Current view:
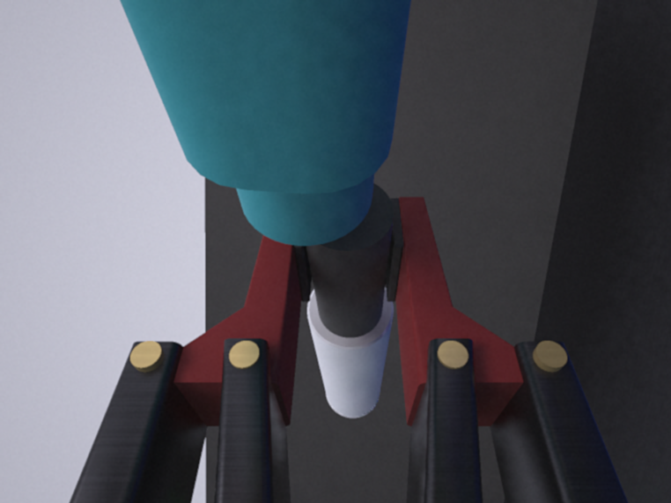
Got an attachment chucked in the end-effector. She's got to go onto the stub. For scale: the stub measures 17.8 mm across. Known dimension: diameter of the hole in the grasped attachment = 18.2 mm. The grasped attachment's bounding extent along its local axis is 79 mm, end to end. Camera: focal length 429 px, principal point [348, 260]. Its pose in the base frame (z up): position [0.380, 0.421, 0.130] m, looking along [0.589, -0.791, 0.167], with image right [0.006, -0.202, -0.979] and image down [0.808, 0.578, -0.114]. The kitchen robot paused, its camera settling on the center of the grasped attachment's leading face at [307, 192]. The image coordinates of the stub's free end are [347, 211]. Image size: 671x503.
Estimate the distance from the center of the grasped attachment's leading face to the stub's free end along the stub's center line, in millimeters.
4.8 mm

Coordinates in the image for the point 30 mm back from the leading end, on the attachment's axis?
[291, 32]

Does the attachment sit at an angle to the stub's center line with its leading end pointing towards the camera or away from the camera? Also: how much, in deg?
0°

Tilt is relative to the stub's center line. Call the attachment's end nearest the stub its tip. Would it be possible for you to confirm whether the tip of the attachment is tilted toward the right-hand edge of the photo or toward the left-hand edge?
It is tilted toward the left-hand edge.

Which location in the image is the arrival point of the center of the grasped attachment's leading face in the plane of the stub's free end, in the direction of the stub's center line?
[309, 208]

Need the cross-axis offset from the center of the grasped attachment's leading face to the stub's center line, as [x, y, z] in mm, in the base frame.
[0.3, -0.7, -7.3]

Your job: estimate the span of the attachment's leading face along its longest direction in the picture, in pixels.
131 px

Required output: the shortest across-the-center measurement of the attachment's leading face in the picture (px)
100 px

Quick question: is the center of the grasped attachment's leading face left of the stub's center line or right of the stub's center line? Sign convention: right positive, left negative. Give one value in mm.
-7.2

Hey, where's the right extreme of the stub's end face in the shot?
[393, 207]

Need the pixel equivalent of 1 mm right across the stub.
5.2

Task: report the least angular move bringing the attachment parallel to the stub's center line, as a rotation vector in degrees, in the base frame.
[1, 2, -1]

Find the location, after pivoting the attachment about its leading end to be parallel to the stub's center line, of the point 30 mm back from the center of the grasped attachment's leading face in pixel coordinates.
[282, 33]

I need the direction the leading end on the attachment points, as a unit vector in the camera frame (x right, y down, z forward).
[-0.02, 0.53, 0.85]

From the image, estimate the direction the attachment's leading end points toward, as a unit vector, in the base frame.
[0.93, -0.36, 0.10]

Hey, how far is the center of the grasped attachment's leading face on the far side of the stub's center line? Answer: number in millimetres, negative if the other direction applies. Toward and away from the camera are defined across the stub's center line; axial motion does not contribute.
1.6

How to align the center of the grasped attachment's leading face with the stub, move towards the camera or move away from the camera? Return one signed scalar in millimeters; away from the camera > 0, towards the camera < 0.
-1.6
